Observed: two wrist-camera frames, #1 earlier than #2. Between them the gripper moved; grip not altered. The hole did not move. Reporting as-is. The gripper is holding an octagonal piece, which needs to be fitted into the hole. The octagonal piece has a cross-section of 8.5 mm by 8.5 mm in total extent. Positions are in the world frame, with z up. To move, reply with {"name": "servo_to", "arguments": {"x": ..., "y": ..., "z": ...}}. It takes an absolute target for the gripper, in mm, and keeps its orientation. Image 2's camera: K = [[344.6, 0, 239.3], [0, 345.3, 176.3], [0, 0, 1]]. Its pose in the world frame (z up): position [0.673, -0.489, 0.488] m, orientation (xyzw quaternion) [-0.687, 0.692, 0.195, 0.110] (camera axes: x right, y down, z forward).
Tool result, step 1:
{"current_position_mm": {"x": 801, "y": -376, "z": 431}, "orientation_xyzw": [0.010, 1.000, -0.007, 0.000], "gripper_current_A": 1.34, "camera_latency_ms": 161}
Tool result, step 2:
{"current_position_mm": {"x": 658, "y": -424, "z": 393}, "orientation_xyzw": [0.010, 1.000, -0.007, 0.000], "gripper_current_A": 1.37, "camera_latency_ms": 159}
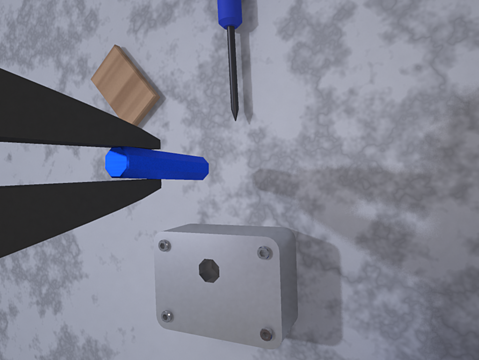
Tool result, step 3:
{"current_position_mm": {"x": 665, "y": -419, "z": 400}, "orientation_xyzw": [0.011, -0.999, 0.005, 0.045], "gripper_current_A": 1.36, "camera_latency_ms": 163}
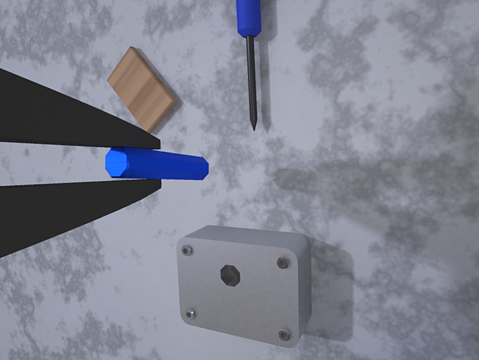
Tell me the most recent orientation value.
[0.011, -0.999, 0.005, 0.045]
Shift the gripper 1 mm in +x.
{"name": "servo_to", "arguments": {"x": 666, "y": -419, "z": 400}}
